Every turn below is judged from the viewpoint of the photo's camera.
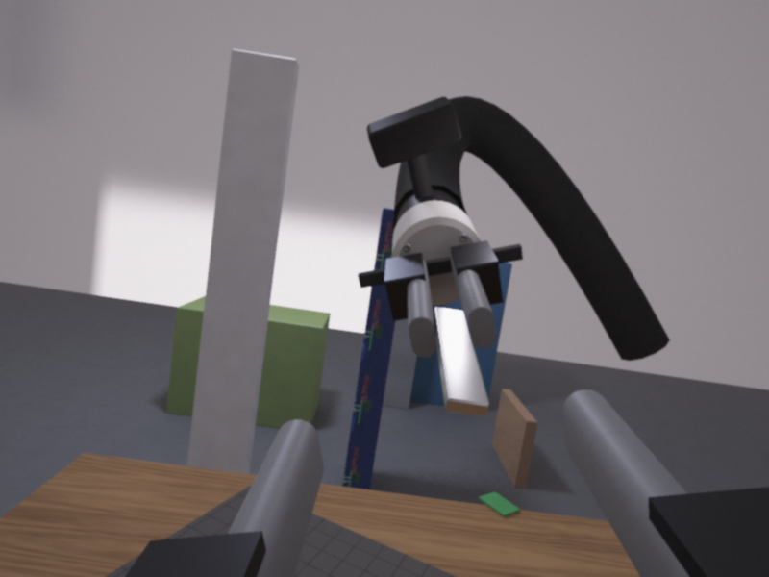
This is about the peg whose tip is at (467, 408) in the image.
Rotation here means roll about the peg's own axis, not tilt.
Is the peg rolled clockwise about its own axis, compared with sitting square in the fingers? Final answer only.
yes
